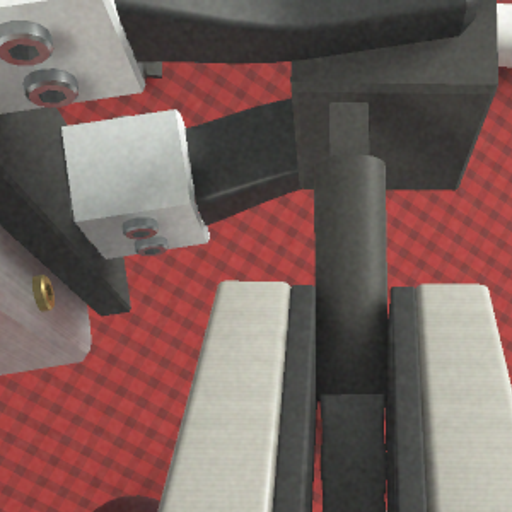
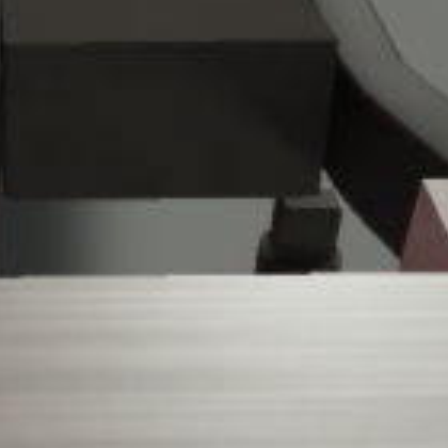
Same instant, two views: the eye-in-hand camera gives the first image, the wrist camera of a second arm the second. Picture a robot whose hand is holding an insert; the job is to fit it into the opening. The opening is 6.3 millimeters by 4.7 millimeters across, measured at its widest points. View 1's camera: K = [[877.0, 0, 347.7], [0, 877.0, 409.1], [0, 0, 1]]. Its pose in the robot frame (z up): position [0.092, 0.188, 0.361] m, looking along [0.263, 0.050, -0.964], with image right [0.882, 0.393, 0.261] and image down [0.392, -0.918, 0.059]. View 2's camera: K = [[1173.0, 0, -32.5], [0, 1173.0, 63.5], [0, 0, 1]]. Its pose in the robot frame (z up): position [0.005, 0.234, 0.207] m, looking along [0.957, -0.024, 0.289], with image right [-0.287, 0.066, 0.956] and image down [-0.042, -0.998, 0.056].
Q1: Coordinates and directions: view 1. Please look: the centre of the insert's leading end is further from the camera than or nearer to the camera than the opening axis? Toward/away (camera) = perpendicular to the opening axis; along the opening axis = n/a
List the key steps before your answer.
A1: View 1: leading end at (348, 113), opening at (350, 118)
View 2: leading end at (309, 197), opening at (229, 167)
Let g be the gap along the axis, d the offset away from view 1's camera, and s the offset to the right in view 1
s ≈ -0.2 mm
In view 1 it looks -0.5 mm out along the axis: 0.9 g + 0.44 d = -0.5
In view 2 it looks 7.8 mm across the axis (right is positive): -0.98 d - 0.22 s = 7.8
Solving: g = 3.3 mm, d = -7.9 mm
So: nearer
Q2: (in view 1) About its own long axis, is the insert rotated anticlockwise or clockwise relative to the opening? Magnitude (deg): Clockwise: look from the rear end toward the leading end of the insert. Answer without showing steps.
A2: anticlockwise, 1°
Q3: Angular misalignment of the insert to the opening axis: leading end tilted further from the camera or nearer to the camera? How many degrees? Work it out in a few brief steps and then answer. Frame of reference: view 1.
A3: Leading end at (348, 113)
30 mm back along its center line: (352, 403)
If it were straight, that would be at (348, 402)
The difference has a component of 1.6 px further from the camera
At about 1.39 px/mm, that's 1.6 / 1.39 = 1.2 mm
Its rear end leans asin(1.2 / 30) = 2° that way, so its leading end points nearer to the camera
So: nearer, 2°
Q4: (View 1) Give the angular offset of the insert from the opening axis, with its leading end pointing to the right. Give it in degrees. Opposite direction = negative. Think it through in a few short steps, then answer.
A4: Leading end at (348, 113)
30 mm back along its center line: (352, 403)
If it were straight, that would be at (348, 402)
The difference has a component of 4.1 px to the right
At about 10.08 px/mm, that's 4.1 / 10.08 = 0.4 mm
Its rear end leans asin(0.4 / 30) = 1° that way, so its leading end points to the left
So: -1
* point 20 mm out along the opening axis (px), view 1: (350, 292)
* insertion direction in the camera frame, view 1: [0.00, -0.99, 0.13]
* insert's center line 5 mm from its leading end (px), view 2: (301, 241)
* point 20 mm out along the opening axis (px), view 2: (213, 337)
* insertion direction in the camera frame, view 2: [-0.01, -0.91, -0.41]
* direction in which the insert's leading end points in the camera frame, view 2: [0.02, -0.90, -0.43]
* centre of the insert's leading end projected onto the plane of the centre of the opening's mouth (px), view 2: (313, 168)
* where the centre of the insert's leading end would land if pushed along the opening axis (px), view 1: (349, 83)
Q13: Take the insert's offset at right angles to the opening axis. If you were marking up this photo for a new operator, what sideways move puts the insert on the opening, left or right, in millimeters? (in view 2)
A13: Left, 7.7 mm
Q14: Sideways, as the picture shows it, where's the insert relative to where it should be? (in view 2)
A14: Too far right
